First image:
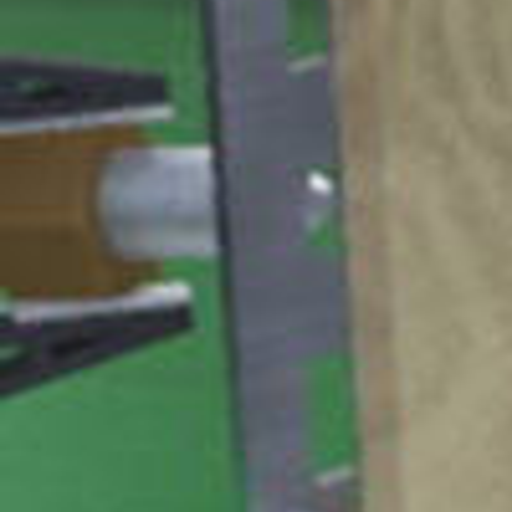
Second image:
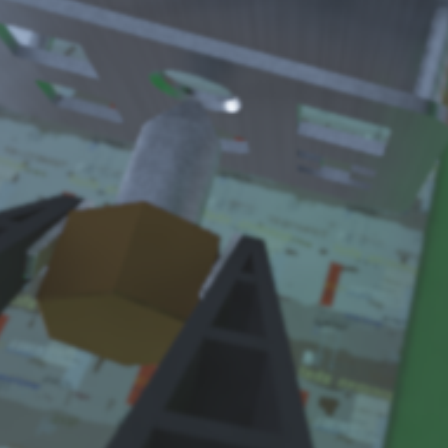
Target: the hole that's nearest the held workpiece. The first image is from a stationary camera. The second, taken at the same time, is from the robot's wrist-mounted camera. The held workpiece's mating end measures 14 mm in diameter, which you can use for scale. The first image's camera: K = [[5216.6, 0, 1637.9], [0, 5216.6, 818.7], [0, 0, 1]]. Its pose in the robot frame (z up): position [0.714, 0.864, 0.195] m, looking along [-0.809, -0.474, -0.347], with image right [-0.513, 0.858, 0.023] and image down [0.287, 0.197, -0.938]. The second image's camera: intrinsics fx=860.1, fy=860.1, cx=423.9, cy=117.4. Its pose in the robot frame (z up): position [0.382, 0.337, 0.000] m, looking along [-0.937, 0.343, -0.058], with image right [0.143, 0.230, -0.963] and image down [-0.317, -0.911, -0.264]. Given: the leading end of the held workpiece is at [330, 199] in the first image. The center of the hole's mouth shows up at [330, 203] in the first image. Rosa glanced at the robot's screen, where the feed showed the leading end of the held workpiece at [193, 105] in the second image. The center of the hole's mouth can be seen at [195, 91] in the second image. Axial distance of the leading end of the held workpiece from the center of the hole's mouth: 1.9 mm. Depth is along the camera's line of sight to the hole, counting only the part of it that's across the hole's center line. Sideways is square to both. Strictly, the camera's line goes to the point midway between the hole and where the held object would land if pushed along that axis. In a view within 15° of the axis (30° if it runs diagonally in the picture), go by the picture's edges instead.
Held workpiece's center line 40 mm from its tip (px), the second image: [128, 307]
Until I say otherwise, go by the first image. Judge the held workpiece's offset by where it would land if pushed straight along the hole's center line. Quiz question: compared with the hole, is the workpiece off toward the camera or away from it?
Away from it
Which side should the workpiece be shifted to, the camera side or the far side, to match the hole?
The camera side, 2 mm.
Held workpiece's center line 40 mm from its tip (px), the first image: [47, 206]
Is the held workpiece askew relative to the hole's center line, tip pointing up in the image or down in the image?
Up
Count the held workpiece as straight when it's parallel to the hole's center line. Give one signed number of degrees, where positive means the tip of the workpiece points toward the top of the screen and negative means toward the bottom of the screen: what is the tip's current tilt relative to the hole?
11
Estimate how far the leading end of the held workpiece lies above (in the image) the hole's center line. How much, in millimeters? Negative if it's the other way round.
1
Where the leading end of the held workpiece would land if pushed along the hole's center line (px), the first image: [341, 201]
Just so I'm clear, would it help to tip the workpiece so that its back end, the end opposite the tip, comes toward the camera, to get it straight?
No
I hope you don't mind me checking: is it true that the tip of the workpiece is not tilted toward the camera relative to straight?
Yes
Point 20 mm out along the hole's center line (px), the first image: [217, 182]
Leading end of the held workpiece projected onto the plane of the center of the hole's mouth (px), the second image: [197, 95]
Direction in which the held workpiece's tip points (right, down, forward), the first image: [0.98, 0.00, -0.20]
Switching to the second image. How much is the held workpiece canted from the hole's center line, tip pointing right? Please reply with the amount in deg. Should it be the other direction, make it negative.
-1
